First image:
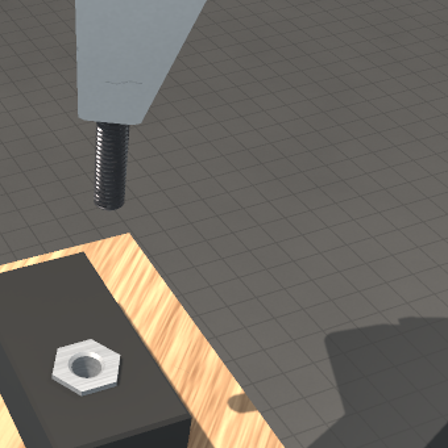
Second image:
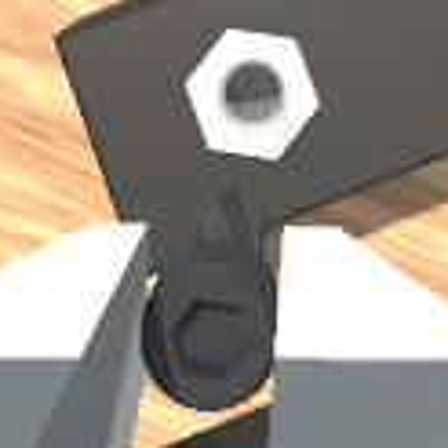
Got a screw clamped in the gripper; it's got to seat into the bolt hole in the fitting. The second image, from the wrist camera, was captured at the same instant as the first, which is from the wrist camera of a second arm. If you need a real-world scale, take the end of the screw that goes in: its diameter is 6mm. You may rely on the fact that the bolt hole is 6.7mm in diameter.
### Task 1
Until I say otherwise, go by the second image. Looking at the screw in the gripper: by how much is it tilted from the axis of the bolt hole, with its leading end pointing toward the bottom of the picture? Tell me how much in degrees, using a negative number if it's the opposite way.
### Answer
0.0
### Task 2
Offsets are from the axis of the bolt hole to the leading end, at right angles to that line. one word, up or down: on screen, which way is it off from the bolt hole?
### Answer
down
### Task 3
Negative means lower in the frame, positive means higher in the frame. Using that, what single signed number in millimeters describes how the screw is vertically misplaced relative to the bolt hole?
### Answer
-3.1 mm
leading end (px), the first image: (108, 201)
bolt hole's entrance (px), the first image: (86, 364)
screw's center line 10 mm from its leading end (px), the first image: (111, 157)
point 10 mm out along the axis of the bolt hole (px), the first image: (87, 332)
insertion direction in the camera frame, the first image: [0.02, 0.72, 0.70]
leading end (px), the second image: (233, 225)
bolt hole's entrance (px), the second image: (252, 94)
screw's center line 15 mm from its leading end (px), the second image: (221, 282)
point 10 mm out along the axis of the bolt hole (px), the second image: (248, 110)
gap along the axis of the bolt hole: 44.4 mm
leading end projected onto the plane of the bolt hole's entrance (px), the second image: (254, 120)
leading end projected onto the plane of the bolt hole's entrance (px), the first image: (100, 363)
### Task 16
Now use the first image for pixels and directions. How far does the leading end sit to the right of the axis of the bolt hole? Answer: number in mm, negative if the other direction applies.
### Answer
3.0
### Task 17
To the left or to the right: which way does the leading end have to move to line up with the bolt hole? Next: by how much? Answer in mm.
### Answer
3.0 mm left
